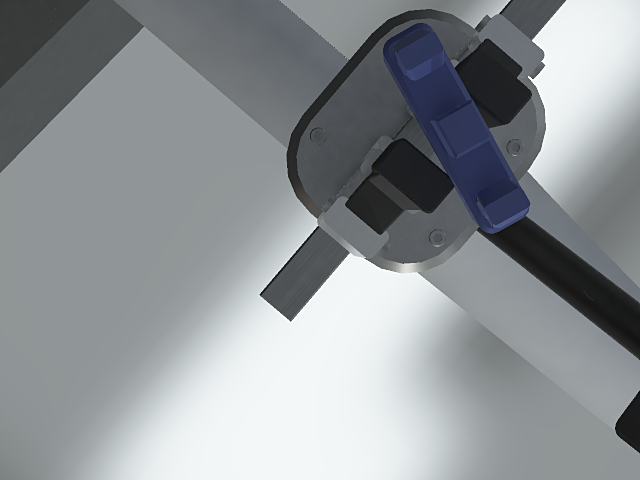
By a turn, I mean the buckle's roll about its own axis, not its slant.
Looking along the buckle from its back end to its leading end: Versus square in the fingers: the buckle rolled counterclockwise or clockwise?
Counterclockwise
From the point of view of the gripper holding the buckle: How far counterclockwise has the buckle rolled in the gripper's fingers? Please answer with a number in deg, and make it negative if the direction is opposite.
20.0
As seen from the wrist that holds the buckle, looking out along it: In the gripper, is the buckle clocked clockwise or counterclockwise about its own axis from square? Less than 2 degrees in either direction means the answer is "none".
Counterclockwise
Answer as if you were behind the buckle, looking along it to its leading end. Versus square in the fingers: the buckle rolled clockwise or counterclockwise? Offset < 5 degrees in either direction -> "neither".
Counterclockwise
